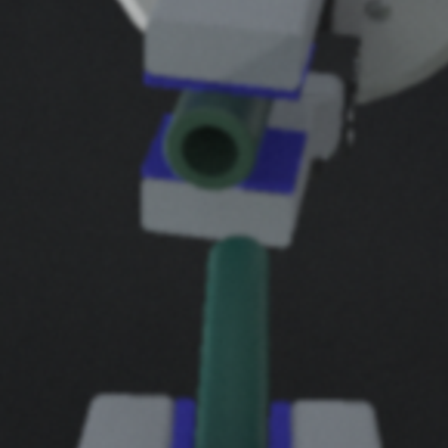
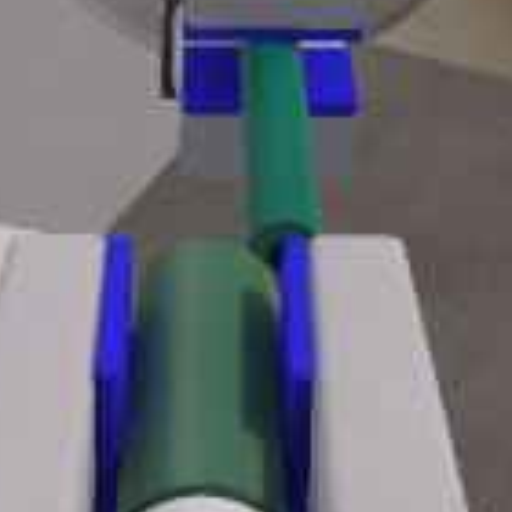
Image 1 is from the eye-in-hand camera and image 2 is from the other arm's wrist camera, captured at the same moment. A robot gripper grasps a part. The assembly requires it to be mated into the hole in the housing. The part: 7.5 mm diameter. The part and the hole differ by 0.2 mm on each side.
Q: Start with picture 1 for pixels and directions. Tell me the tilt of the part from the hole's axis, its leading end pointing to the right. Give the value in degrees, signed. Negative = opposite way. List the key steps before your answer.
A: Leading end at (239, 260)
30 mm back along its center line: (232, 426)
If it were straight, that would be at (191, 424)
The difference has a component of 39.7 px to the right
At about 9.45 px/mm, that's 39.7 / 9.45 = 4.2 mm
Its tail end leans asin(4.2 / 30) = 8° that way, so its leading end points to the left
So: -8

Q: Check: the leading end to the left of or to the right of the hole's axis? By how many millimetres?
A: 8.0 mm right

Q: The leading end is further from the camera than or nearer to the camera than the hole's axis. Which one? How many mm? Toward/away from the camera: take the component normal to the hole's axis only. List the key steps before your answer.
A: Picture 1: leading end at (239, 260), hole at (209, 151)
Picture 2: leading end at (284, 256), hole at (206, 295)
Let g be the gap along the axis, d the offset away from picture 1's camera, and s the offset to the right in picture 1
s ≈ 8.0 mm
In picture 1 it looks 11.2 mm out along the axis: 0.53 g + 0.85 d - 0.03 s = 11.2
In picture 2 it looks 7.4 mm across the axis (right is positive): 0.97 d + 0.23 s = 7.4
Solving: g = 12.4 mm, d = 5.7 mm
So: 5.7 mm further
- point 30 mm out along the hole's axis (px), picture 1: (159, 286)
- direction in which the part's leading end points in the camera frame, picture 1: [-0.02, -0.35, 0.94]
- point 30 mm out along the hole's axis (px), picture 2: (210, 89)
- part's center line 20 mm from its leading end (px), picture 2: (277, 151)
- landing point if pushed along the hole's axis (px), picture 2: (288, 355)
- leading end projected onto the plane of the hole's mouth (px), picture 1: (255, 205)

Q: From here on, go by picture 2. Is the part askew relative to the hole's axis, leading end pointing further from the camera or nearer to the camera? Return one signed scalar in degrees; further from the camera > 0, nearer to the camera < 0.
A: -8

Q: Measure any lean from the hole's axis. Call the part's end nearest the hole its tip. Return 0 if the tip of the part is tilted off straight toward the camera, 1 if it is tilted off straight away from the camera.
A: 0
